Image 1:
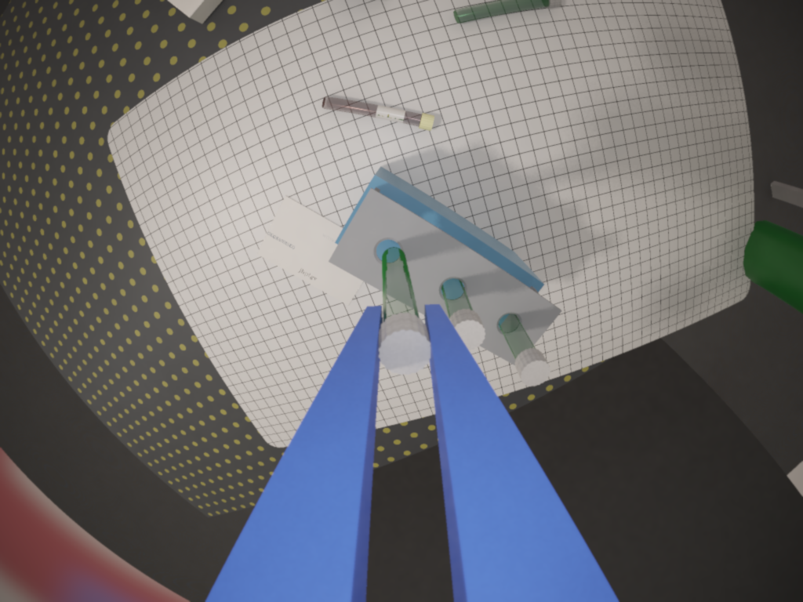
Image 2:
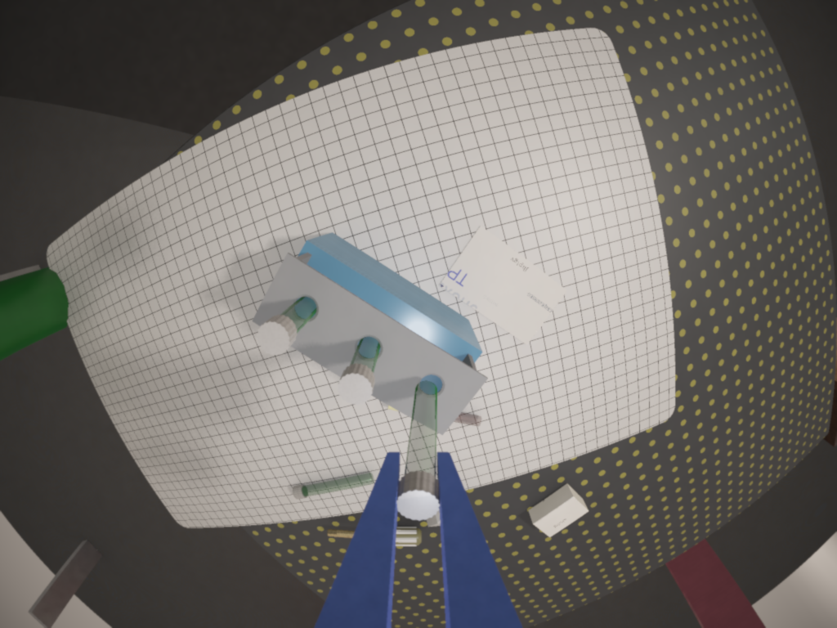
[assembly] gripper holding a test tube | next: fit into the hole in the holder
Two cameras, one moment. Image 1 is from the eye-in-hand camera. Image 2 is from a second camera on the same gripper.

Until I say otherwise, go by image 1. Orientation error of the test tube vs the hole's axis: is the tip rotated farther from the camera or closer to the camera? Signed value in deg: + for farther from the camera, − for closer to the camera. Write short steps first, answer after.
If it were straight, the test tube would be seen about 18° from end-on
It's seen about 18° from end-on
Its rear end leans 18 - 18 = 0°
Final answer: 0
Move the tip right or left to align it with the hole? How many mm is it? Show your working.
Tip at (393, 258), hole at (388, 252)
Gap along the axis ≈ 6.5 mm
Pushed straight in, it lands at (393, 253)
Its miss has a component of 5.6 px right
Scale that way ≈ 2.11 px/mm
Offset = 5.6 / 2.11 = 2.7 mm
Final answer: Left, 2.7 mm
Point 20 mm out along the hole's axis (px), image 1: (387, 266)
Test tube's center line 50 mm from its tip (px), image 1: (399, 303)
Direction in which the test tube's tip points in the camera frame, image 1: [-0.06, -0.41, 0.91]
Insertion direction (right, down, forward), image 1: [0.00, -0.42, 0.91]
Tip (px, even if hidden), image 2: (426, 389)
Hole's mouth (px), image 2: (431, 385)
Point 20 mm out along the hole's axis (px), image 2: (432, 404)
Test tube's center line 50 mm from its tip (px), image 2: (422, 449)
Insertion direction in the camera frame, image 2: [0.00, -0.27, 0.96]
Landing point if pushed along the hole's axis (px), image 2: (426, 384)
